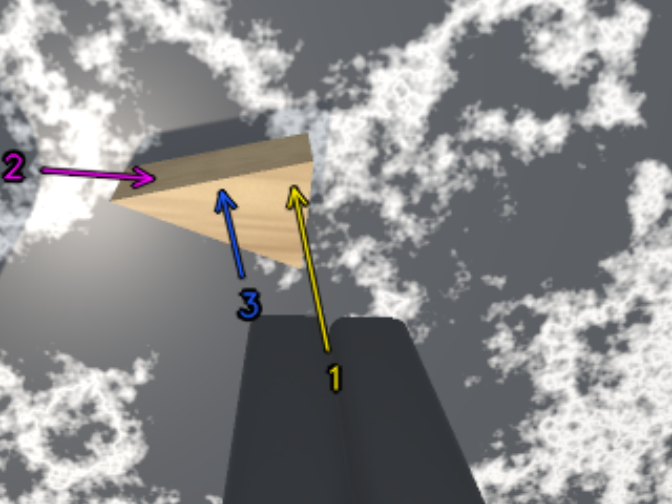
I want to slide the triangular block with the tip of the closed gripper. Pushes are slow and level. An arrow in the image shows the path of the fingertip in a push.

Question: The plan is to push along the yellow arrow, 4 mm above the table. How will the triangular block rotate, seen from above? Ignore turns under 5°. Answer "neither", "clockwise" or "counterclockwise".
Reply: counterclockwise

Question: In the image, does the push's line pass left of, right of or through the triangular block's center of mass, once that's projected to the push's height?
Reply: Right of it

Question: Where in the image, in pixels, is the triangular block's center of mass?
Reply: (242, 193)

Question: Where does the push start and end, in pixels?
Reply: From (327, 350) to (294, 189)
